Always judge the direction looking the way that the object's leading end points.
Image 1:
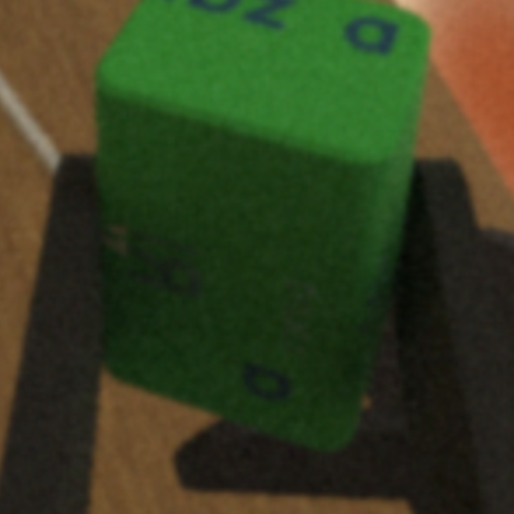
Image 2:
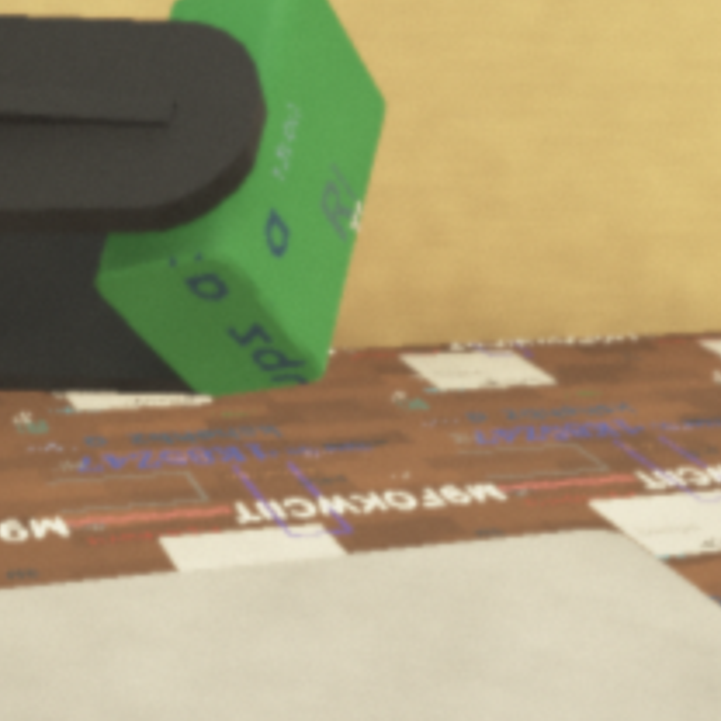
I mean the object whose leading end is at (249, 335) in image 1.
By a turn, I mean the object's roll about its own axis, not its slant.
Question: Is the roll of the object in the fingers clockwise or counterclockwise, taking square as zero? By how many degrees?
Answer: Clockwise, 20°
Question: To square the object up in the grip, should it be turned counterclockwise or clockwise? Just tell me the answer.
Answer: Counterclockwise
